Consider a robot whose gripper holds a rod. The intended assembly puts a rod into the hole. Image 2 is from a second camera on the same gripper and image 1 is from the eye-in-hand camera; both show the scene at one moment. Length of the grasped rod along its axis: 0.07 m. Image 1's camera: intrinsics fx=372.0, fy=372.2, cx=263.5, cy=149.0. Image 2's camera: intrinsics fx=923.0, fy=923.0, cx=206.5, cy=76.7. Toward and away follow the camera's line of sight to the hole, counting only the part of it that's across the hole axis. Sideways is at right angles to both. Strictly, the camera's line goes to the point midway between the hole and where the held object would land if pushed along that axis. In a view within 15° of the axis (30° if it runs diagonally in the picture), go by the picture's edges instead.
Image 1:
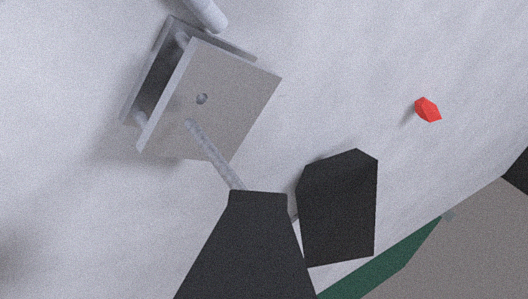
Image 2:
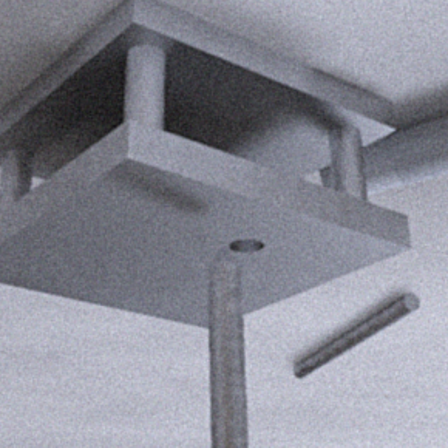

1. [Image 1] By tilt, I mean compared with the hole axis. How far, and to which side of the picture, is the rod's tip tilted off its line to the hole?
2° to the right
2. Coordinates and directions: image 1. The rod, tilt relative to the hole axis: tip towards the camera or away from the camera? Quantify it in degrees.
Away, 2 deg
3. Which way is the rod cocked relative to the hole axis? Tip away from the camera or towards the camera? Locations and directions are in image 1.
Away
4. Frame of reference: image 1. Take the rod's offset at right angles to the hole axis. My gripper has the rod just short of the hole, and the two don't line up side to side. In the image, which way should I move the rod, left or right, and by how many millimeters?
Right, 9 mm
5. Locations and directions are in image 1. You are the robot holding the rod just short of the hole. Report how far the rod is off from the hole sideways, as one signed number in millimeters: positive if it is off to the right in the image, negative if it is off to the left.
-9 mm
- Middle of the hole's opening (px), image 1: (201, 99)
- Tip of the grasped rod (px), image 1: (187, 119)
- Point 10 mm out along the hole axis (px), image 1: (214, 113)
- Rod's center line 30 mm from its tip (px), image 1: (225, 171)
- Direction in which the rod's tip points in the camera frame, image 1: [-0.54, -0.61, 0.58]
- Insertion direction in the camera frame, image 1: [-0.57, -0.60, 0.55]
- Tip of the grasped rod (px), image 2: (223, 249)
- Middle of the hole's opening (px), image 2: (246, 246)
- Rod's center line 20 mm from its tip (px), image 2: (228, 408)
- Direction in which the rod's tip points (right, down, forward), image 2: [-0.02, -0.83, 0.56]
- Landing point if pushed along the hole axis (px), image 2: (223, 222)
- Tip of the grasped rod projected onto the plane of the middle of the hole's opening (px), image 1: (182, 113)
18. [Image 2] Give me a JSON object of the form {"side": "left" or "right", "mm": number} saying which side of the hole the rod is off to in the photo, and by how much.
{"side": "left", "mm": 3}
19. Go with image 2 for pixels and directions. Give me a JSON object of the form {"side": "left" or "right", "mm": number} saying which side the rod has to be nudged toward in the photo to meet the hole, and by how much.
{"side": "right", "mm": 3}
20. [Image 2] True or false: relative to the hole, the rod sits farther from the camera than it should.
False
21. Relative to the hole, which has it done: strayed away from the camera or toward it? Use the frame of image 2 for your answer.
toward
